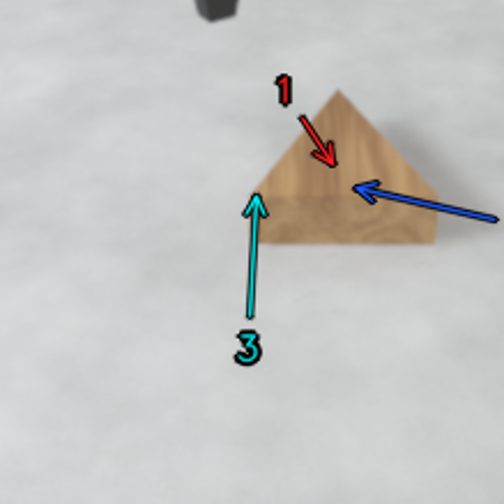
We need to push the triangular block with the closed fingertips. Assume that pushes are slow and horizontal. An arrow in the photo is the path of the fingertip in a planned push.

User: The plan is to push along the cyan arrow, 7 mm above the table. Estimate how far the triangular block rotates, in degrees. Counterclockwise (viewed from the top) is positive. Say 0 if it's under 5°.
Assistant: -31
